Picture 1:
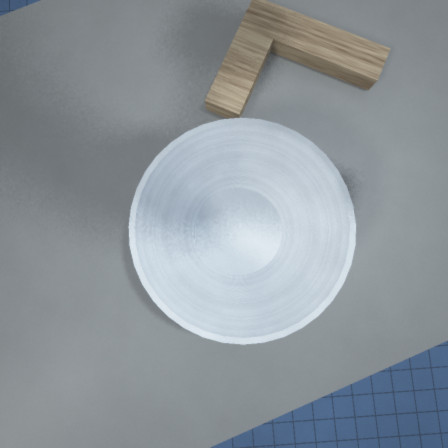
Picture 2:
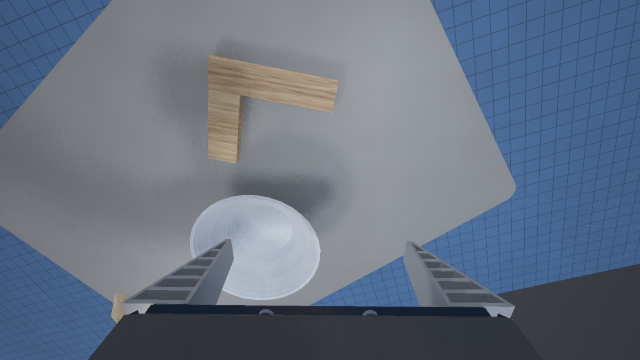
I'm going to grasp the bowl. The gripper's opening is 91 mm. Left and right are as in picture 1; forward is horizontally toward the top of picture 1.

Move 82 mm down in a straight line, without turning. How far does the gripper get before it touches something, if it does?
All the way
